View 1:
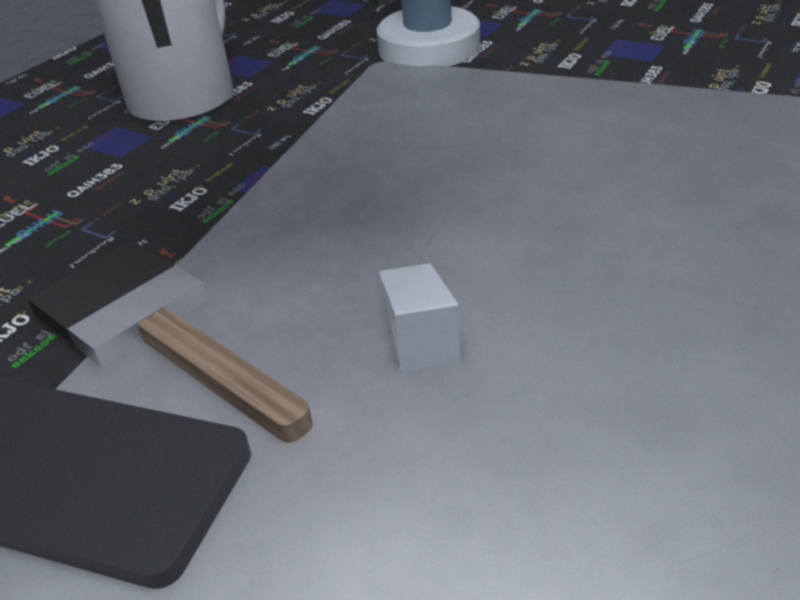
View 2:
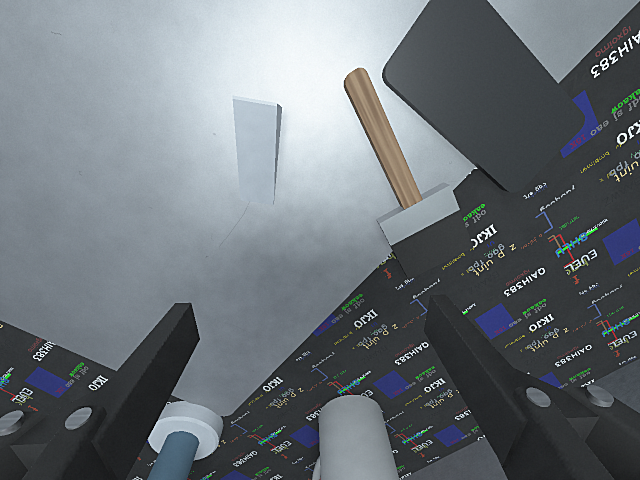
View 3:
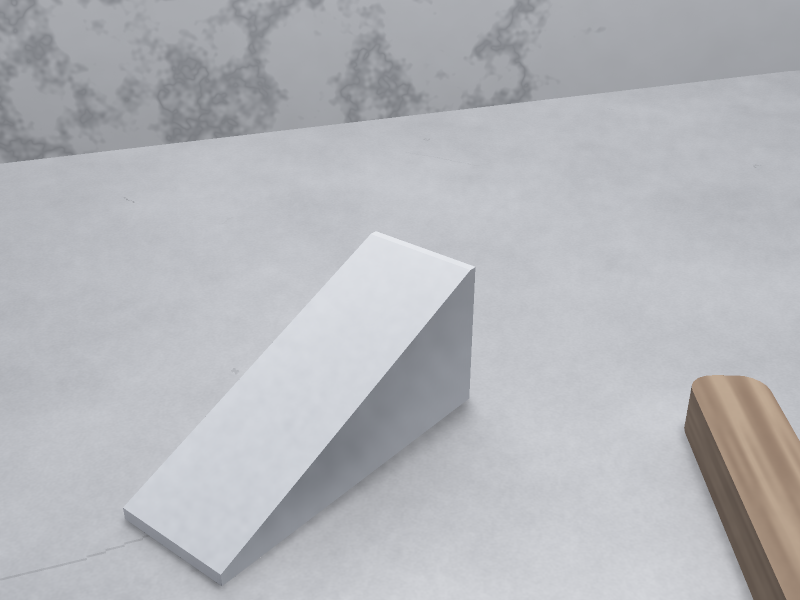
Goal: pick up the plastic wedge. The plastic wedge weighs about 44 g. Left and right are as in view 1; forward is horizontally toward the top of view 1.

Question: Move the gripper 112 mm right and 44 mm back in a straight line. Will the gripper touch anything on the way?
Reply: No.
